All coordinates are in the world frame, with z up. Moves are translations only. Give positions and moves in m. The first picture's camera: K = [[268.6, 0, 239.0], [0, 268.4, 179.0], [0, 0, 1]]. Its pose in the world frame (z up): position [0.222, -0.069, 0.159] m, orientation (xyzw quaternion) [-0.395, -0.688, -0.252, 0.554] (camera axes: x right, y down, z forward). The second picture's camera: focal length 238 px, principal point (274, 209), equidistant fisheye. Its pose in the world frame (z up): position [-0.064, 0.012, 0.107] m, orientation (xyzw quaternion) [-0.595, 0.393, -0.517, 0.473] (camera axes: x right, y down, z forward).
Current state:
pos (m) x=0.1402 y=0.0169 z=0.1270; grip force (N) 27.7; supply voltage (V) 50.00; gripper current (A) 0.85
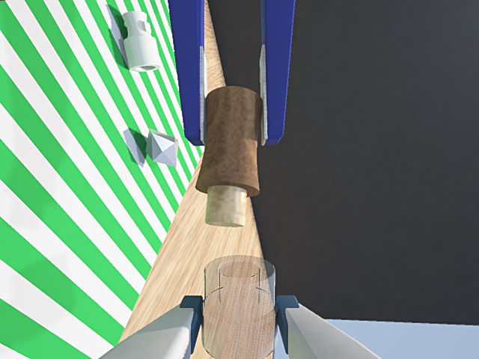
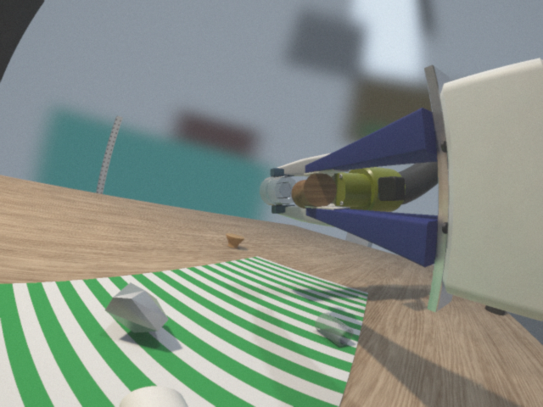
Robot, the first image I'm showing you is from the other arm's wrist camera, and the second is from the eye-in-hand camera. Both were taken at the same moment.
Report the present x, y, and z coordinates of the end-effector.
x=0.1402 y=0.0169 z=0.1270
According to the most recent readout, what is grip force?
27.7 N
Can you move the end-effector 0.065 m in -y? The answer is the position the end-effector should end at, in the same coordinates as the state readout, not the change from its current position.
x=0.1402 y=-0.0481 z=0.1270
